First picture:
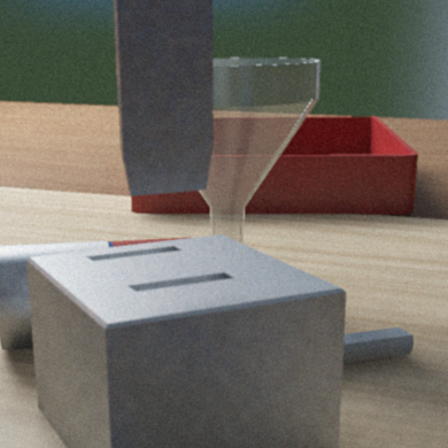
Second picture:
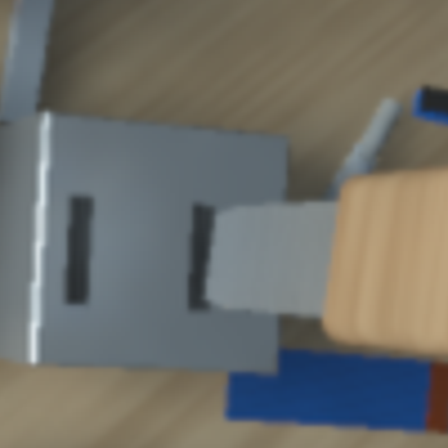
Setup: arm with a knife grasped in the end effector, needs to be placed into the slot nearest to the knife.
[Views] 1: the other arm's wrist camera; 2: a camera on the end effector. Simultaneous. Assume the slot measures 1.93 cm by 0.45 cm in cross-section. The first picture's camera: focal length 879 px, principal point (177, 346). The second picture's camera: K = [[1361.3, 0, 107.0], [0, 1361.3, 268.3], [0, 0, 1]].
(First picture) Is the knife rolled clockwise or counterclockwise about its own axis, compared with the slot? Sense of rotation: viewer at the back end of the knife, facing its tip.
clockwise

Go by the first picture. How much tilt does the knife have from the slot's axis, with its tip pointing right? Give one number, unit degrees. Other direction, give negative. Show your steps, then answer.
Tip at (168, 192)
20 mm back along its center line: (165, 75)
If it were straight, that would be at (166, 75)
The difference has a component of 0.4 px left
At about 5.86 px/mm, that's 0.4 / 5.86 = 0.1 mm
Its back end leans asin(0.1 / 20) = 0° that way
Answer: 0

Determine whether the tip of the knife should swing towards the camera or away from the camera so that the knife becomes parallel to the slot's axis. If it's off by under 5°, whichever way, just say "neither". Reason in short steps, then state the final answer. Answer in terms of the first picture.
If it were straight, the knife would be seen about 80° from end-on
It's seen about 79° from end-on
Its back end leans 80 - 79 = 1° towards the camera, so its tip points away from the camera
Answer: neither

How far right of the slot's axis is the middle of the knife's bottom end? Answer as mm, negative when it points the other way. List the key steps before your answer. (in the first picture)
Tip at (168, 192), slot at (181, 281)
Gap along the axis ≈ 15.3 mm
Pushed straight in, it lands at (170, 275)
Its miss has a component of 11.2 px left
Scale that way ≈ 5.49 px/mm
Offset = 11.2 / 5.49 = 2.0 mm
Answer: -2.0

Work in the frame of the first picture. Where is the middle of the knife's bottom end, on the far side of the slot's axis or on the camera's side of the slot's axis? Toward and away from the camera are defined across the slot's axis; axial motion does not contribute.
far side

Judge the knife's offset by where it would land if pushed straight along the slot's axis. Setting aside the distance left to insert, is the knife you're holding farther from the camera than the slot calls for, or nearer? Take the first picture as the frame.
Farther
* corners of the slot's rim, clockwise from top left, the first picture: (126, 285), (224, 272), (235, 278), (135, 291)
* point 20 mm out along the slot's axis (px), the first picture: (179, 169)
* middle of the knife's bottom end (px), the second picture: (212, 257)
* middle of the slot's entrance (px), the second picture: (201, 258)
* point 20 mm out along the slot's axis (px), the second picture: (250, 257)
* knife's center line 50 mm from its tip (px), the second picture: (371, 260)
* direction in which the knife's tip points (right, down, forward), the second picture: [-0.36, -0.02, 0.93]
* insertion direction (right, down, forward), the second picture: [-0.34, -0.01, 0.94]
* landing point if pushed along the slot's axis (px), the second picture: (177, 257)
